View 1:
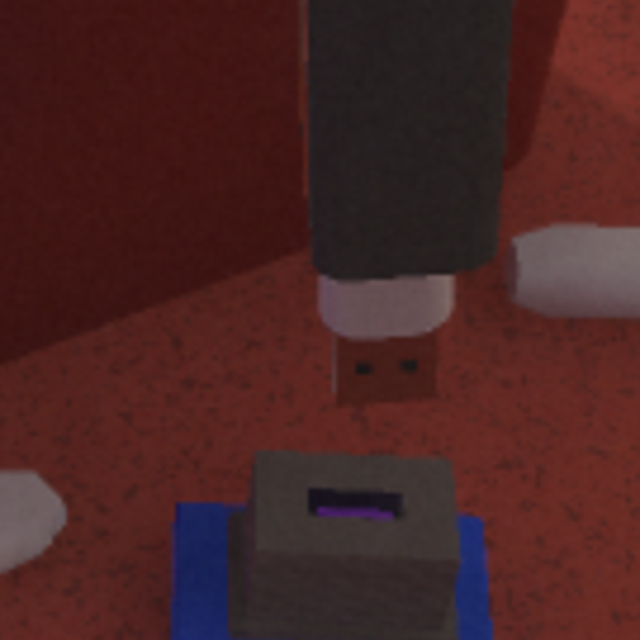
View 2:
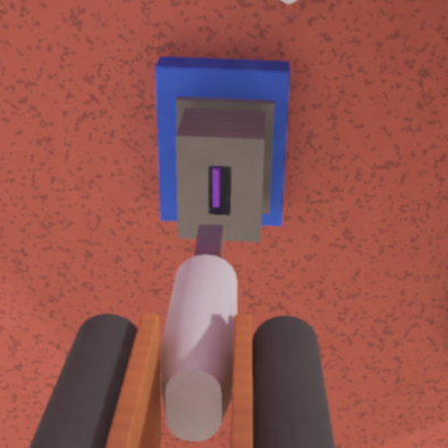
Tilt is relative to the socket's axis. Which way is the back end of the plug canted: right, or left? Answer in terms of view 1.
It's canted left.
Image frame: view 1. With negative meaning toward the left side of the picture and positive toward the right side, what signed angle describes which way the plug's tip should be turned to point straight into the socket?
-8°
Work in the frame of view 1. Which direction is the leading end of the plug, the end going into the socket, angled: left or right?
right
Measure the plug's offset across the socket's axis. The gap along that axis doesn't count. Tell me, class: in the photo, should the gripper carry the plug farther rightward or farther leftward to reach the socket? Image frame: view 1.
It should carry it farther leftward.
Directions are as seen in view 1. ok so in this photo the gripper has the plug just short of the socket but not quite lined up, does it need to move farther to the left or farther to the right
farther to the left
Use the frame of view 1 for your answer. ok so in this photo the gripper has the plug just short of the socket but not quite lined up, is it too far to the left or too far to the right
too far to the right
